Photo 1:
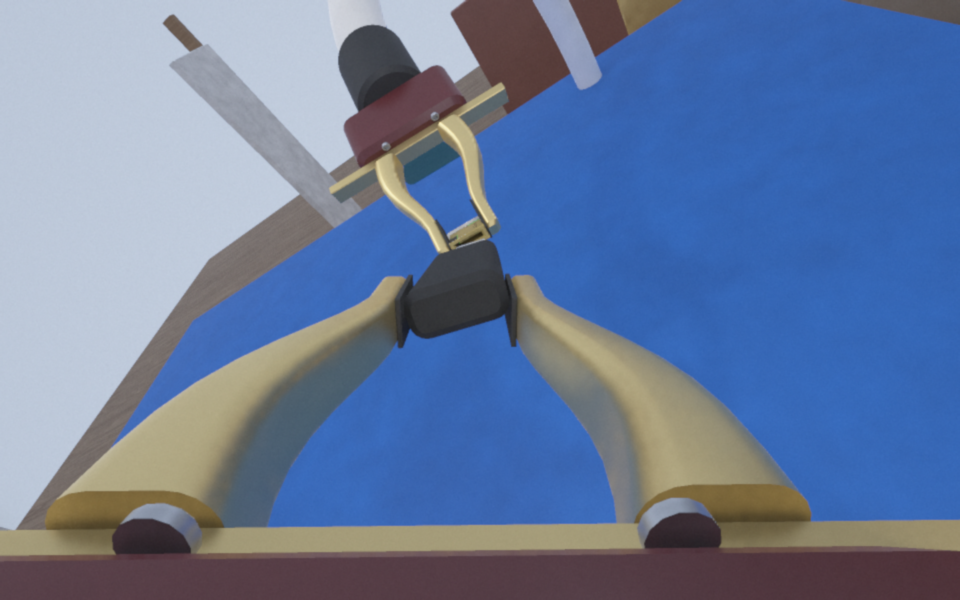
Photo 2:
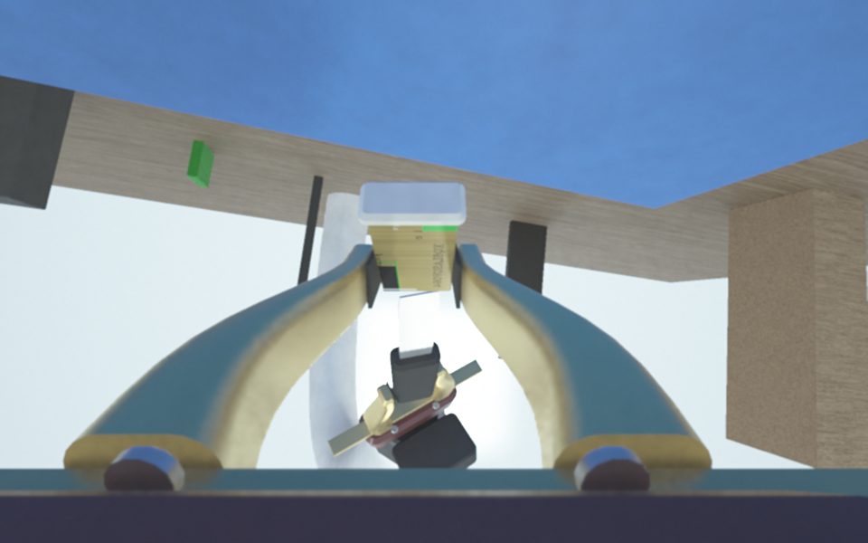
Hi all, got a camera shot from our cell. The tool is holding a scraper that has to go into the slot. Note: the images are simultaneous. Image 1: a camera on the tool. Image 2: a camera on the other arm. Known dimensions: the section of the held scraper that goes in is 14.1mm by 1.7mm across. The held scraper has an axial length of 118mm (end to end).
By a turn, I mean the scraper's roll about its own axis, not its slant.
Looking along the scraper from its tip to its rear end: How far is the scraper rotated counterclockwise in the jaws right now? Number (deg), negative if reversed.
-17
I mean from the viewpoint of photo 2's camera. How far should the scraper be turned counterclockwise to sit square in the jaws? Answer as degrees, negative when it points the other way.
17
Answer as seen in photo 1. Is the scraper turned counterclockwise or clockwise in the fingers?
Counterclockwise
